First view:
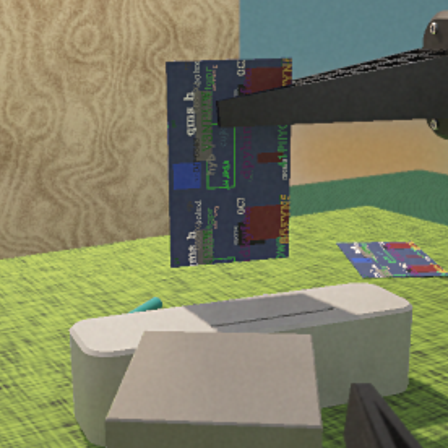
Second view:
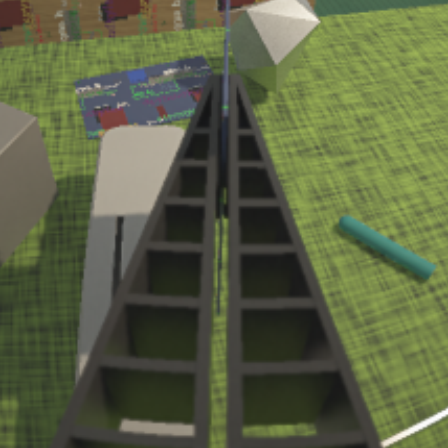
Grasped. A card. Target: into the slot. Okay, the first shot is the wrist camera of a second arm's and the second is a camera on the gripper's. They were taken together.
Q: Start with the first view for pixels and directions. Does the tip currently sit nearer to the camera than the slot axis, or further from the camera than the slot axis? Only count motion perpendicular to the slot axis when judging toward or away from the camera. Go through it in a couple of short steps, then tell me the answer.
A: The first view: tip at [230, 262], slot at [275, 316]
The second view: tip at [219, 245], slot at [116, 276]
Let g be the gap along the axis, d the offset away from the first view's camera, and s the offset to the right in the first view
s ≈ -18.9 mm
In the first view it looks 23.3 mm out along the axis: 0.94 g + 0.33 d + 0.01 s = 23.3
In the second view it looks 36.1 mm across the axis (right is positive): 0.76 d - 0.65 s = 36.1
Solving: g = 14.0 mm, d = 31.3 mm
Final answer: further
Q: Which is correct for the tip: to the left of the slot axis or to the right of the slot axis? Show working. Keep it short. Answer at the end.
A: Tip at [230, 262], slot at [275, 316]
Gap along the axis ≈ 13.8 mm
Pushed straight in, it lands at [230, 292]
Its miss has a component of 44.7 px to the left
Scale that way ≈ 2.37 px/mm
Offset = 44.7 / 2.37 = 18.9 mm
Final answer: left
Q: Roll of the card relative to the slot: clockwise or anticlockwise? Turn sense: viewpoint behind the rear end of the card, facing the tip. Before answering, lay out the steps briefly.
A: Across its tip, its midline runs from [173, 267] to [285, 257]
Matched to the slot, that would run from [175, 269] to [283, 256]
So it's rolled about 5° clockwise
Final answer: clockwise
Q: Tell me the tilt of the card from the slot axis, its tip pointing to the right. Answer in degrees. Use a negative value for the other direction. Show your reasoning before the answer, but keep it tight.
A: Tip at [230, 262]
50 mm back along its center line: [230, 148]
If it were straight, that would be at [230, 148]
The difference has a component of 0.0 px to the left
At about 2.38 px/mm, that's 0.0 / 2.38 = 0.0 mm
Its rear end leans asin(0.0 / 50) = 0° that way
Final answer: 0
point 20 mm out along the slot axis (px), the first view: [275, 269]
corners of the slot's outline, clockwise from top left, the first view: [210, 325], [333, 307], [337, 308], [212, 327]
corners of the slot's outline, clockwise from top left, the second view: [116, 215], [123, 215], [117, 347], [109, 346]
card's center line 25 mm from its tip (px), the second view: [221, 201]
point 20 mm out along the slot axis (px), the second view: [108, 246]
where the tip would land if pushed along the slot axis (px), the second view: [219, 265]
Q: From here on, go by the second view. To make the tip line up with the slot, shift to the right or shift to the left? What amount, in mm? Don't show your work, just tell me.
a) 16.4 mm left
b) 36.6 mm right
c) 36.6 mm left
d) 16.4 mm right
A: c
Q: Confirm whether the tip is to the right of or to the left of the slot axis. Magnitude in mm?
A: 36.6 mm right
